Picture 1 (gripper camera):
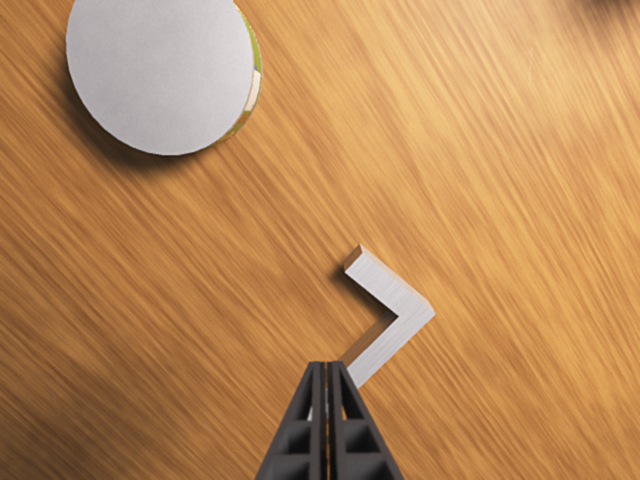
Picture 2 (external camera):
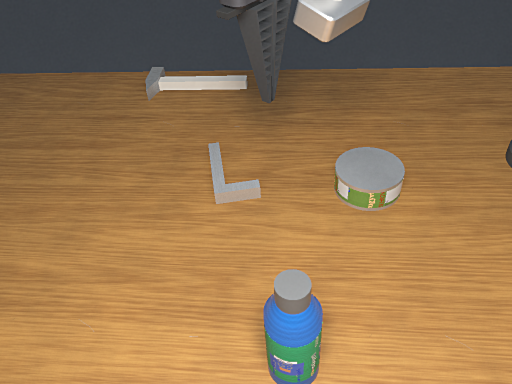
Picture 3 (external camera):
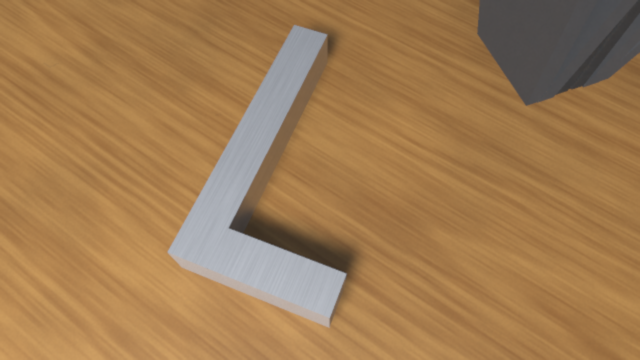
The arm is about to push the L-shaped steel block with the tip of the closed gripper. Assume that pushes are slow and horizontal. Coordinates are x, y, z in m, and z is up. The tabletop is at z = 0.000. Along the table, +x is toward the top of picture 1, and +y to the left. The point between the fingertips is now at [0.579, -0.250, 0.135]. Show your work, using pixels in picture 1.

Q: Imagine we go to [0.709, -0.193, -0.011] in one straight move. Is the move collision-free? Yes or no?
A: Path of the gripper's tip: [326, 376] to [219, 7]
Height above the table: 0.135 m to -0.011 m
After 0.140 m, a finger hits the can at [241, 89].
Answer: No
